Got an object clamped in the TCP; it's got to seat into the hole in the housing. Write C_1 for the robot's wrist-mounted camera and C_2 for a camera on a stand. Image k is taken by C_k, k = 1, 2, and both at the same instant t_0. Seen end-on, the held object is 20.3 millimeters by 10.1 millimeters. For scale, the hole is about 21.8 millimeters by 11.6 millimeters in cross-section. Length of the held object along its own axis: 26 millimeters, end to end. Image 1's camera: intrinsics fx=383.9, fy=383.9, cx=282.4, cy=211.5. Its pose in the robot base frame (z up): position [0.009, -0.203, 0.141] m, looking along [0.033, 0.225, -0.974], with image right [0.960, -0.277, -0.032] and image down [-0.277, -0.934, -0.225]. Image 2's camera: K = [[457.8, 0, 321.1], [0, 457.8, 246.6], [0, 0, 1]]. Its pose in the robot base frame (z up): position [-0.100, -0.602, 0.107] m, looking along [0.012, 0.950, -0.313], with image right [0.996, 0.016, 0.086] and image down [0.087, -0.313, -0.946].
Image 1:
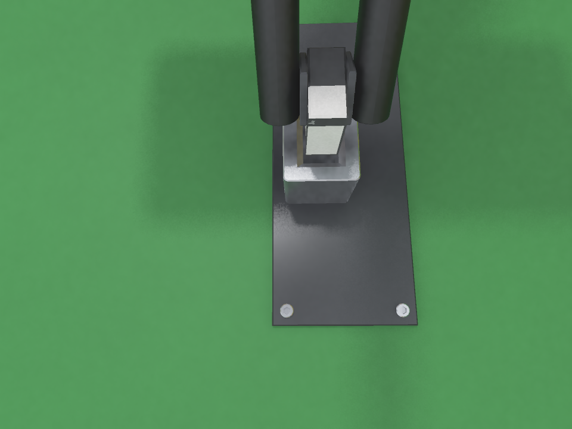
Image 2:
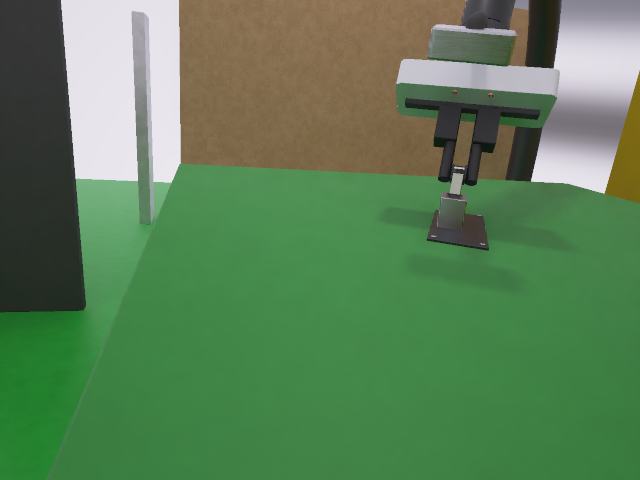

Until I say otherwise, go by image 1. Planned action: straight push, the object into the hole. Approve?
Yes. It's lined up and straight, so push it straight in.
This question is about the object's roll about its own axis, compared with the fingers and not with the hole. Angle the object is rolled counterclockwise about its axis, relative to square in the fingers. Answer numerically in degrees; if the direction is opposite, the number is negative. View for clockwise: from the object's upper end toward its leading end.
0
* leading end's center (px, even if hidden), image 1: (320, 126)
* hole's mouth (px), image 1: (320, 129)
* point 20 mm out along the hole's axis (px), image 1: (325, 98)
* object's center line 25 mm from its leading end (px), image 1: (327, 83)
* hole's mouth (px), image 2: (454, 196)
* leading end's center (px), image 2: (454, 193)
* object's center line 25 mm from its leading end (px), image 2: (459, 168)
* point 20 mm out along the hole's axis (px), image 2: (458, 176)
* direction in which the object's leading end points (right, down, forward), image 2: [-0.09, 0.95, 0.31]
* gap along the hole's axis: 2 mm
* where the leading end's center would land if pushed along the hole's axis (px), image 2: (454, 196)
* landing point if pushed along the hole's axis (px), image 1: (320, 129)
